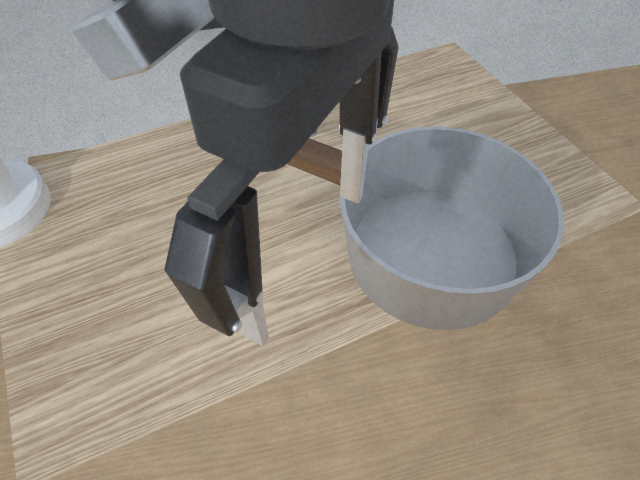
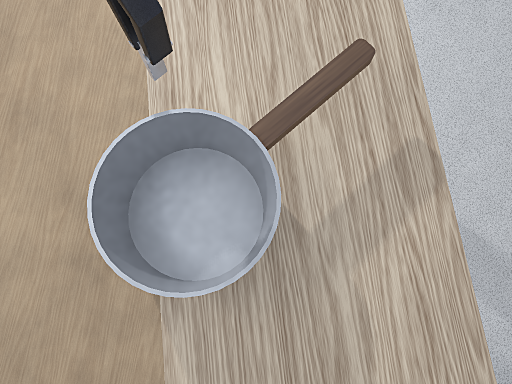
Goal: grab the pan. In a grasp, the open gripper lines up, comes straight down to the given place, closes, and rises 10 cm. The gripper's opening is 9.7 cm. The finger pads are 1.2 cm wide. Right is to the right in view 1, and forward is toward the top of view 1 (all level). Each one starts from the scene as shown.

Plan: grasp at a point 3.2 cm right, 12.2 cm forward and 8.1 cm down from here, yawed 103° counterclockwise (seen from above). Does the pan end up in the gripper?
No.

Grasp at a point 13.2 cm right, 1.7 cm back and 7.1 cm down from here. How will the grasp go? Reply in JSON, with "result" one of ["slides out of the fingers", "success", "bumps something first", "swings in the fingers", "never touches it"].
{"result": "bumps something first"}

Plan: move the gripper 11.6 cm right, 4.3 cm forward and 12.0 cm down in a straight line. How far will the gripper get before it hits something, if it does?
About 15.7 cm

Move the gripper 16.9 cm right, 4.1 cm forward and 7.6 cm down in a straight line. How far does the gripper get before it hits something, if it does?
About 15.7 cm

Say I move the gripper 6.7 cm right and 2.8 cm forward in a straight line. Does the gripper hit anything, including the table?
No.

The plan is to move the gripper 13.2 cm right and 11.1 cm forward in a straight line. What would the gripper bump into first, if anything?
Nothing

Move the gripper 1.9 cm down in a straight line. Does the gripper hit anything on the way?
No.
